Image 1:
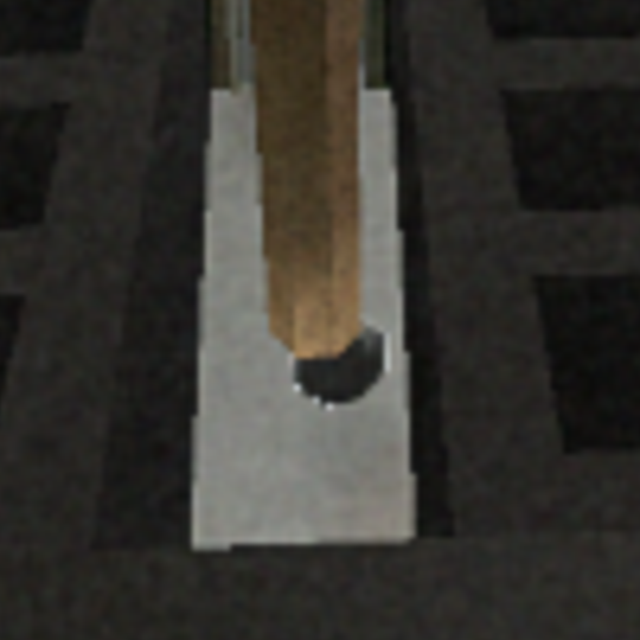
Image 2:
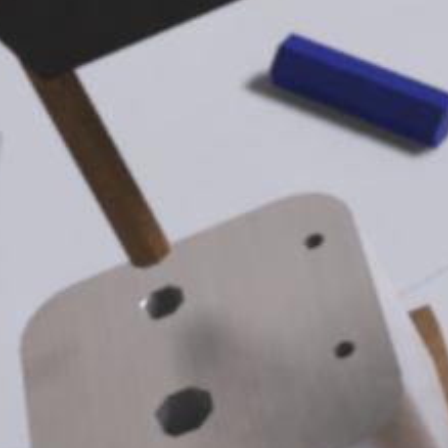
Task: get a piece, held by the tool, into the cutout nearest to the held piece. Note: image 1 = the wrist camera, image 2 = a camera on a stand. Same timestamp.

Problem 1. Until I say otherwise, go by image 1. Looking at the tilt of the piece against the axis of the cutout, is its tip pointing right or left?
Left

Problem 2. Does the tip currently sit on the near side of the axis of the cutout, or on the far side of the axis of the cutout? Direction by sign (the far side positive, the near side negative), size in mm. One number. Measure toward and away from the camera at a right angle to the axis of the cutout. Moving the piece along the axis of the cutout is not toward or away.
-2.5

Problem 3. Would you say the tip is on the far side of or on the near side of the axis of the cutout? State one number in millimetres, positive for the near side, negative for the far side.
+2.5
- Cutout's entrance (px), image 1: (338, 357)
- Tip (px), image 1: (315, 314)
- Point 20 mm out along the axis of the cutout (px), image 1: (288, 204)
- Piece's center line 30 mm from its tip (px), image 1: (305, 51)
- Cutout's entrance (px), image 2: (162, 302)
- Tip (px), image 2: (151, 255)
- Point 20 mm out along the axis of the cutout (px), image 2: (112, 220)
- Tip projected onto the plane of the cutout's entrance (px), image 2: (176, 296)
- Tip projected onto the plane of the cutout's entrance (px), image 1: (339, 388)
